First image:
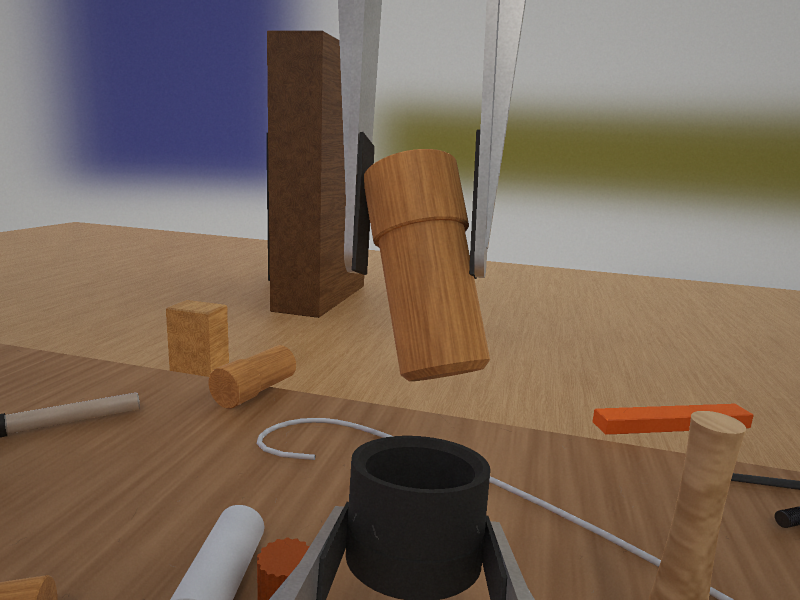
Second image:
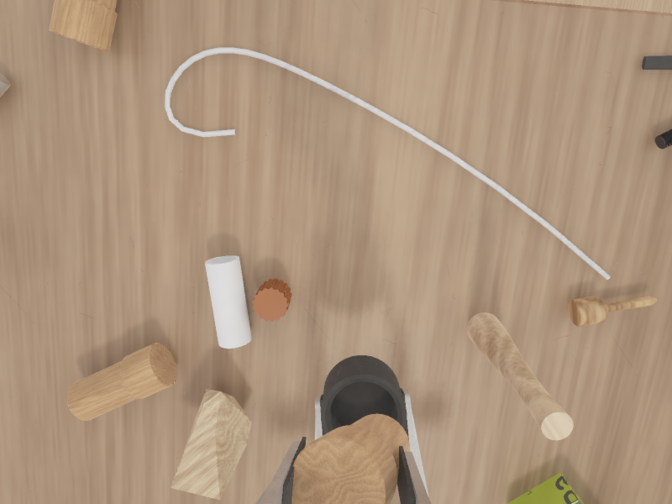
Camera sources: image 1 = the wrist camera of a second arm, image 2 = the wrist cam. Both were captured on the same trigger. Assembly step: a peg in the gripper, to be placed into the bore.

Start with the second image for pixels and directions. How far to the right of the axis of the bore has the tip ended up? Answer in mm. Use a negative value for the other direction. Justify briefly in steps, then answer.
Tip at (379, 446), bore at (363, 416)
Gap along the axis ≈ 24.7 mm
Pushed straight in, it lands at (375, 418)
Its miss has a component of 11.5 px to the right
Scale that way ≈ 2.29 px/mm
Offset = 11.5 / 2.29 = 5.0 mm
=> 5.0
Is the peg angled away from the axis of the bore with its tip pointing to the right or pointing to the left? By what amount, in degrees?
14° right
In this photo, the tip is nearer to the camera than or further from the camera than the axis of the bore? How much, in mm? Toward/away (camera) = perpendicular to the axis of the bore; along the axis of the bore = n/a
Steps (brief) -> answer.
The second image: tip at (379, 446), bore at (363, 416)
The first image: tip at (446, 375), bore at (420, 460)
Let g be the gap along the axis, d the offset away from the second image's camera, and s the offset to the right in the second image
s ≈ 5.0 mm
In the second image it looks 11.2 mm out along the axis: 0.41 g + 0.91 d - 0.03 s = 11.2
In the first image it looks 22.4 mm out along the axis: 0.92 g - 0.38 d + 0.01 s = 22.4
Solving: g = 24.8 mm, d = 1.3 mm
=> 1.3 mm further
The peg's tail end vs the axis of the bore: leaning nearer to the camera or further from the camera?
nearer
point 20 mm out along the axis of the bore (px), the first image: (426, 389)
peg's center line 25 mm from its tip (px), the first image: (430, 284)
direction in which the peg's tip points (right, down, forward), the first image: [0.16, 0.97, -0.19]
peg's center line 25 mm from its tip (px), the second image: (364, 461)
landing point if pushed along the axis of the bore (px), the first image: (439, 464)
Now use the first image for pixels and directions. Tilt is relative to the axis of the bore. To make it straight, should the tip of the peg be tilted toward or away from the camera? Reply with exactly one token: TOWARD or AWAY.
AWAY
